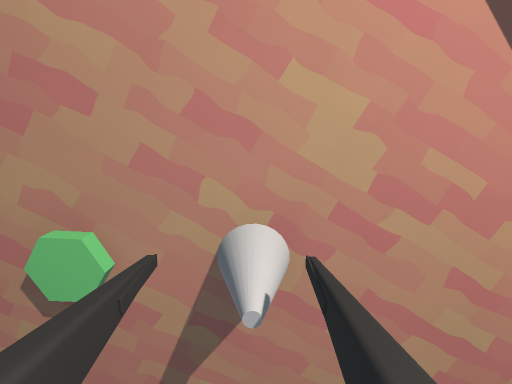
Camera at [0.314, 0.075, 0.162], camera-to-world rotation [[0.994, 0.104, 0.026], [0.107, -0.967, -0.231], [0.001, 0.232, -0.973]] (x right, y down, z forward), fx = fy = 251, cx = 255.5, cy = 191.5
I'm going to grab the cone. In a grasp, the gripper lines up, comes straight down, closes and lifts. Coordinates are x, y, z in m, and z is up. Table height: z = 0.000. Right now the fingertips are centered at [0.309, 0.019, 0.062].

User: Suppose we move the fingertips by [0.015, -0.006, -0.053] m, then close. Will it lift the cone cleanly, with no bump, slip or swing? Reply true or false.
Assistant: false

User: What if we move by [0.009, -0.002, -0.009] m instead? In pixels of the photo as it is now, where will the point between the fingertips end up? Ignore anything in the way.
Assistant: [251, 256]

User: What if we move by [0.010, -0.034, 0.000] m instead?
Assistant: [246, 327]

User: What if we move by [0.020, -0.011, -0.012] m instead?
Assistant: [272, 271]

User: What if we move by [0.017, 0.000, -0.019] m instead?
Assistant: [268, 244]

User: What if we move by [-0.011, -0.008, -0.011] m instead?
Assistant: [210, 262]

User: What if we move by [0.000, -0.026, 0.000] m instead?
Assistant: [226, 310]

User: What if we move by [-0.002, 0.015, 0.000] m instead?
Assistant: [230, 228]

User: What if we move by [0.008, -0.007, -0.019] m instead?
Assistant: [249, 255]
